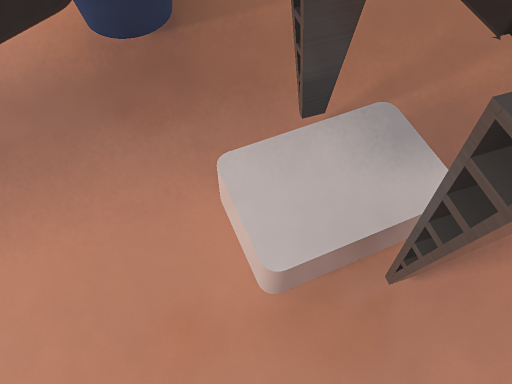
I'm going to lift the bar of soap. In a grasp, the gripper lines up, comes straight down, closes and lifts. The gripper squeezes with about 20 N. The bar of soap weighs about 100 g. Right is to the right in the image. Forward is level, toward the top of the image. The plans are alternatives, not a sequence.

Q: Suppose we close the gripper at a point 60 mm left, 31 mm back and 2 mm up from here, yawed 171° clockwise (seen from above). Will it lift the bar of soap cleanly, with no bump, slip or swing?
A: No.

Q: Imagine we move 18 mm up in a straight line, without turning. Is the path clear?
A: Yes

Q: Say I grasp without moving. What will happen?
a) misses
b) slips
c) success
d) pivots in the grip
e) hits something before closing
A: c

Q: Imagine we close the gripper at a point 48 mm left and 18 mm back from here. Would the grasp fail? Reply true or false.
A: false

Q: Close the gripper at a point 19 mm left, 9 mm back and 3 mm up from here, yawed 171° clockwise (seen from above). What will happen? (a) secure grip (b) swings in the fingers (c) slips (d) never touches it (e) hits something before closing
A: a

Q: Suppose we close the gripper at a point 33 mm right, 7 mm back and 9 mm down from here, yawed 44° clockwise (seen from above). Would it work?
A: No

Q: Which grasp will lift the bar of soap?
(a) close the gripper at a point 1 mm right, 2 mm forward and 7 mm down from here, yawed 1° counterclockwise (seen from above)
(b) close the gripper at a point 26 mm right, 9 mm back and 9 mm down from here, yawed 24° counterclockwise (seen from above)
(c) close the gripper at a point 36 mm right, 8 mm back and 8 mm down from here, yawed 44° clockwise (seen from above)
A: (a)
